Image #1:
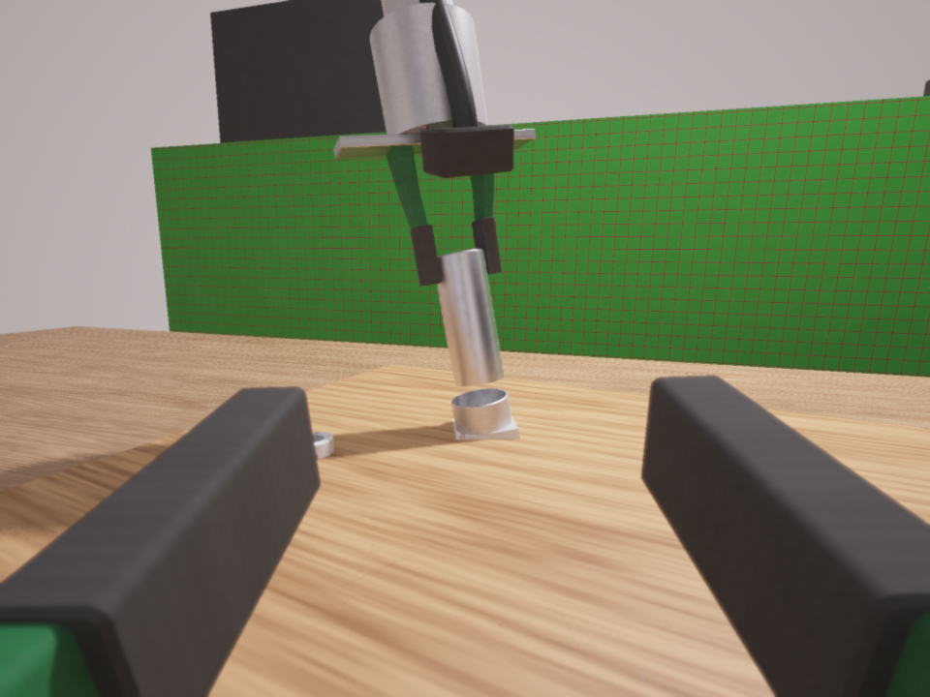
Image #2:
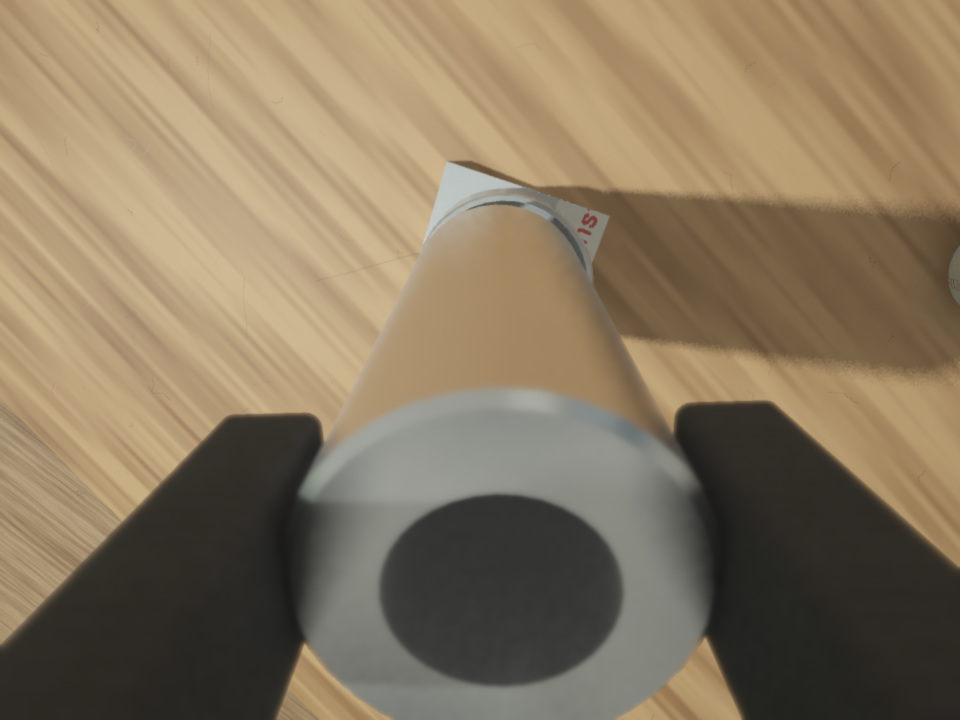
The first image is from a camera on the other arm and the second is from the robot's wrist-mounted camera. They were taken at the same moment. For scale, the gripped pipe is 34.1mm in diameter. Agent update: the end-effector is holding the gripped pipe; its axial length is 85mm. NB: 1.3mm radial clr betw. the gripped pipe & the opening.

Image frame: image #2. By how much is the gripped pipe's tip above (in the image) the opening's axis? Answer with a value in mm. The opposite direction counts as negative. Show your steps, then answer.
Tip at (497, 291), opening at (503, 286)
Gap along the axis ≈ 12.3 mm
Pushed straight in, it lands at (496, 279)
Its miss has a component of 6.9 px up in the image
Scale that way ≈ 4.5 px/mm
Offset = 6.9 / 4.5 = 1.5 mm
Answer: 1.5
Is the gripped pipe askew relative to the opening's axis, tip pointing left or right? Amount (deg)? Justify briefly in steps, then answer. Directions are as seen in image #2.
Tip at (497, 291)
50 mm back along its center line: (498, 398)
If it were straight, that would be at (502, 374)
The difference has a component of 3.6 px left
At about 7.87 px/mm, that's 3.6 / 7.87 = 0.5 mm
Its tail end leans asin(0.5 / 50) = 1° that way, so its tip points right
Answer: Right, 1°
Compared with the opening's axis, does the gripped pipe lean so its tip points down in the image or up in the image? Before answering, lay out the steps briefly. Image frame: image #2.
Tip at (497, 291)
50 mm back along its center line: (498, 398)
If it were straight, that would be at (502, 374)
The difference has a component of 23.6 px down in the image
At about 7.37 px/mm, that's 23.6 / 7.37 = 3.2 mm
Its tail end leans asin(3.2 / 50) = 4° that way, so its tip points up in the image
Answer: Up
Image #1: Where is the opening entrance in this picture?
(479, 397)
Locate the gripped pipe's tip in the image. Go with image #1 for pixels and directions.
(479, 379)
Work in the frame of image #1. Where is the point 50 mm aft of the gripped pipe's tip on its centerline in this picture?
(466, 307)
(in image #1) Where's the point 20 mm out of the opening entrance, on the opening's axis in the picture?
(474, 369)
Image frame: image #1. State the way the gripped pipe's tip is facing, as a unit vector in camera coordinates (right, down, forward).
[0.17, 0.98, 0.12]
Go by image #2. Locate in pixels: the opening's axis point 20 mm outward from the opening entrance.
(506, 307)
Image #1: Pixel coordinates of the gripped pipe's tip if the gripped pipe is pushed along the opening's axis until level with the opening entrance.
(482, 397)
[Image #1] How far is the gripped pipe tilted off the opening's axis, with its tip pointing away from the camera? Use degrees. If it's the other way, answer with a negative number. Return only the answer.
-4
